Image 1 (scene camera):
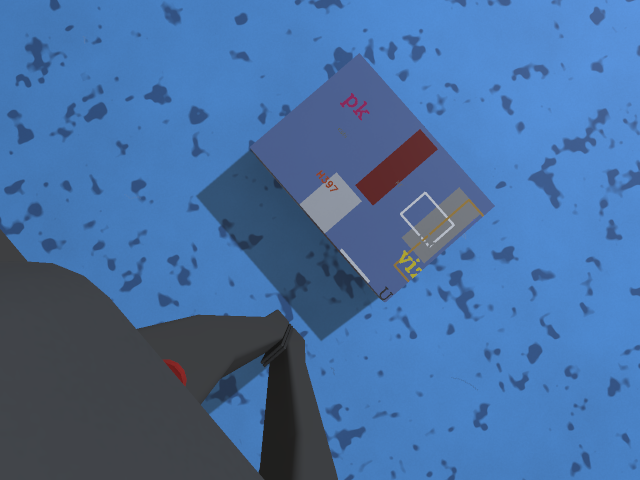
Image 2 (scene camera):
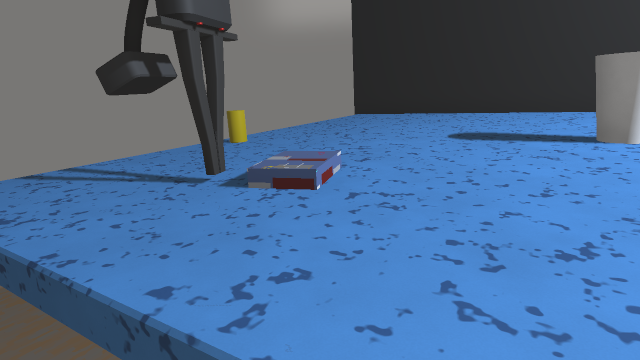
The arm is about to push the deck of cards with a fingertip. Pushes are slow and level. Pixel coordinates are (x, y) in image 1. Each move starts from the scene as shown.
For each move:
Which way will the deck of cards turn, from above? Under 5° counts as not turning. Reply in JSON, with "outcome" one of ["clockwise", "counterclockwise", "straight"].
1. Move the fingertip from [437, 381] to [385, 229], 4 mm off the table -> {"outcome": "straight"}
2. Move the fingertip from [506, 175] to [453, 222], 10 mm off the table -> {"outcome": "clockwise"}
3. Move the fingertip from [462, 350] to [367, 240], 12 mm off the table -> {"outcome": "clockwise"}
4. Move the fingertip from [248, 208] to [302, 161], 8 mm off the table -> {"outcome": "clockwise"}
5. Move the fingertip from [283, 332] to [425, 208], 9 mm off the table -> {"outcome": "counterclockwise"}
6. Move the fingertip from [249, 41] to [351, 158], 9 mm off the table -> {"outcome": "straight"}
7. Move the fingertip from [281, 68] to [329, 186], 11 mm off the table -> {"outcome": "counterclockwise"}
